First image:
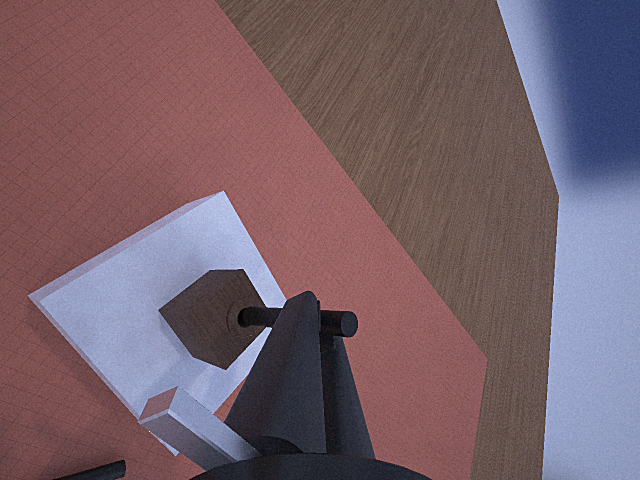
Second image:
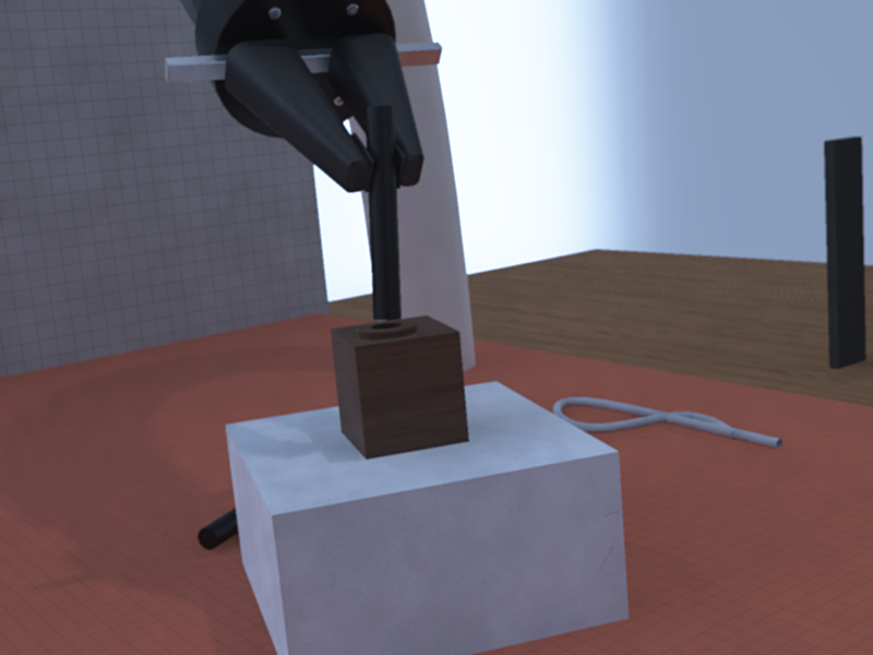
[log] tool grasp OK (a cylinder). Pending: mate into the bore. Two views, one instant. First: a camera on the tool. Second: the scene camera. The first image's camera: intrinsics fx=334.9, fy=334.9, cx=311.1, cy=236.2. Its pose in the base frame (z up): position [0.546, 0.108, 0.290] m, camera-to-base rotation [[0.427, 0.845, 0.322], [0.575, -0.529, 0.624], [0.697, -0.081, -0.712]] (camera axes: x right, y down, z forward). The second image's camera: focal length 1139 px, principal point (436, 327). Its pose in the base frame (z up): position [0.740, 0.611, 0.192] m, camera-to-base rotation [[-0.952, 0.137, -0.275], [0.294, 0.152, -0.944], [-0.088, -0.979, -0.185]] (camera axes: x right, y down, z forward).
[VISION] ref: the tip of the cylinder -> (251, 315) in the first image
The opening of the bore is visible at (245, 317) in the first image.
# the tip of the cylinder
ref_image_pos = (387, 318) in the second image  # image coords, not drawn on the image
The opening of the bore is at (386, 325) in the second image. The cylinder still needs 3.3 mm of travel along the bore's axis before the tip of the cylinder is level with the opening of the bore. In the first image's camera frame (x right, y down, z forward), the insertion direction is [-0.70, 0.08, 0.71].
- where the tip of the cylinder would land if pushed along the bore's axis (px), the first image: (247, 315)
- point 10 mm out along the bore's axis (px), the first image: (255, 319)

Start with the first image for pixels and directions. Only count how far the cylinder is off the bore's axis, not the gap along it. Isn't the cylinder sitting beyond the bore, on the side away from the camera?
Yes

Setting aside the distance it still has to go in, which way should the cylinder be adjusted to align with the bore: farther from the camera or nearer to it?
Nearer

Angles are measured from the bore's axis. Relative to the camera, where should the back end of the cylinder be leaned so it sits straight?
Away from the camera

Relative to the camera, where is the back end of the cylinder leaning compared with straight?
Toward the camera
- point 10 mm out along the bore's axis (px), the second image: (383, 300)

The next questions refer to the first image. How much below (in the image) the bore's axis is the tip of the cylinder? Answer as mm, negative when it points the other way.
-2

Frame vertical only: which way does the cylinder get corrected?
Toward the bottom
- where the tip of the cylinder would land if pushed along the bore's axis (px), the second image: (388, 326)
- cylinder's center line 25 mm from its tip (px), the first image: (274, 317)
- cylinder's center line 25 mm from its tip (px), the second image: (384, 253)

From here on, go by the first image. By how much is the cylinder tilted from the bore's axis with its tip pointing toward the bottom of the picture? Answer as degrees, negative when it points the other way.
+2

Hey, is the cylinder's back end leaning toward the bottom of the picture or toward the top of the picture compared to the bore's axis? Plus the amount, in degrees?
2 deg up
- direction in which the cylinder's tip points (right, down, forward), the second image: [0.03, 0.99, 0.16]
